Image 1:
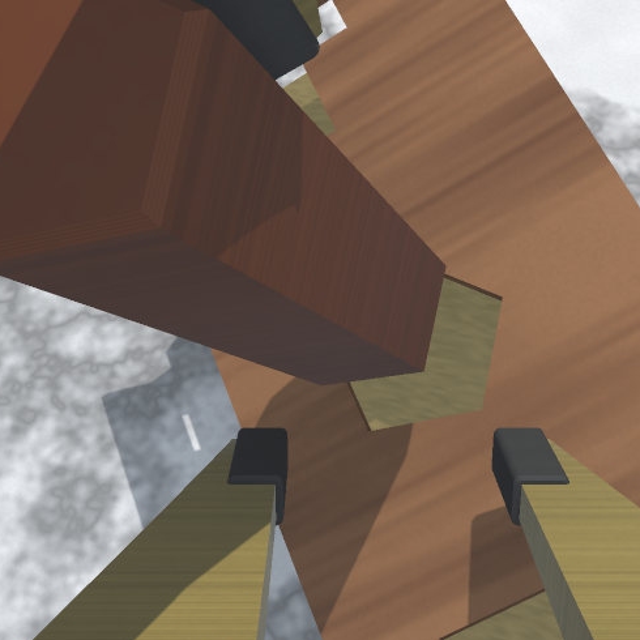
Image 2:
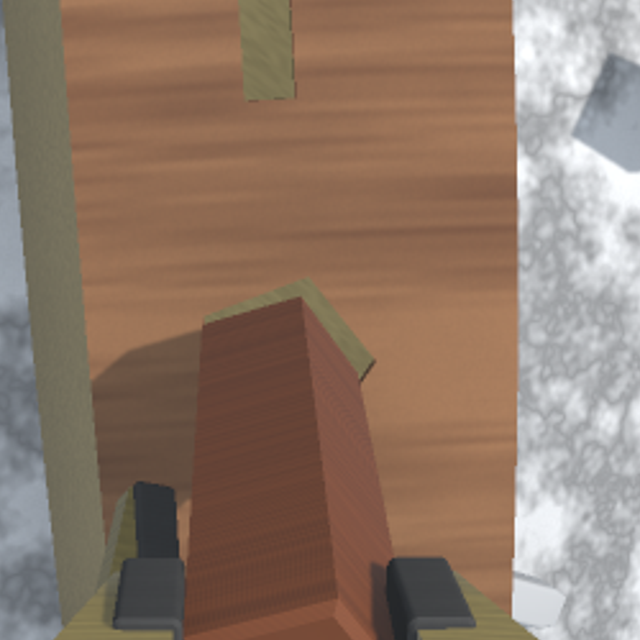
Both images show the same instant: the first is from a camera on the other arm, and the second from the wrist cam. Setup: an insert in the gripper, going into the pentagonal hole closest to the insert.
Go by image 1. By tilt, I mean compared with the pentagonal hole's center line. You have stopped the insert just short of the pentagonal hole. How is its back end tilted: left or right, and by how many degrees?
Right, 2°
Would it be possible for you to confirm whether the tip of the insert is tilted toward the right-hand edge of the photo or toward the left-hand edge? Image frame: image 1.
It is tilted toward the left-hand edge.
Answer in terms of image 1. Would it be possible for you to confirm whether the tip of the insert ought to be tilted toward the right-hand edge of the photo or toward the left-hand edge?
It ought to be tilted toward the right-hand edge.
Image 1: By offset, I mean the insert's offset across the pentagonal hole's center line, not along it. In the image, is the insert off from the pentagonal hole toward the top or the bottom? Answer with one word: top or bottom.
top
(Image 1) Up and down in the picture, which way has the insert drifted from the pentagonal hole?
Up
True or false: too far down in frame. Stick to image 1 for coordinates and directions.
False
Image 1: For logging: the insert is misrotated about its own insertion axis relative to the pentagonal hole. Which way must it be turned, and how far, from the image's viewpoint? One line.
counterclockwise 3 degrees
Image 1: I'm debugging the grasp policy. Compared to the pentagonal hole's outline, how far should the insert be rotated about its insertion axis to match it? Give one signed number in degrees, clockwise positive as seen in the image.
-3°
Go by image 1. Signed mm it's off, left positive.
3.5 mm
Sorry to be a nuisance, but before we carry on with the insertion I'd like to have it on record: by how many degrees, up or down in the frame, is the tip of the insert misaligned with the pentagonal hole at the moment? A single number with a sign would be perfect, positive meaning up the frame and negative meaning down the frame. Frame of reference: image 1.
+10°
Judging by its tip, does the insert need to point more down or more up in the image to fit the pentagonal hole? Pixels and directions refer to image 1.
down
